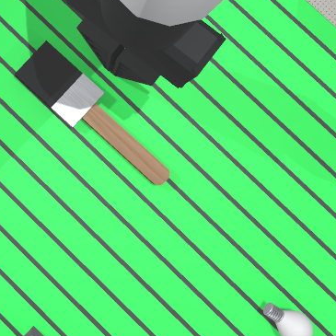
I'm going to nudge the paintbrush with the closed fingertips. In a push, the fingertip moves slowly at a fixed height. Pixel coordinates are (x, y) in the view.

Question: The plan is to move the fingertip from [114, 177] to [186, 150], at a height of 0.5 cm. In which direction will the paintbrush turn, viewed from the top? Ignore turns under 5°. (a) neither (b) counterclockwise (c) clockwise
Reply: b
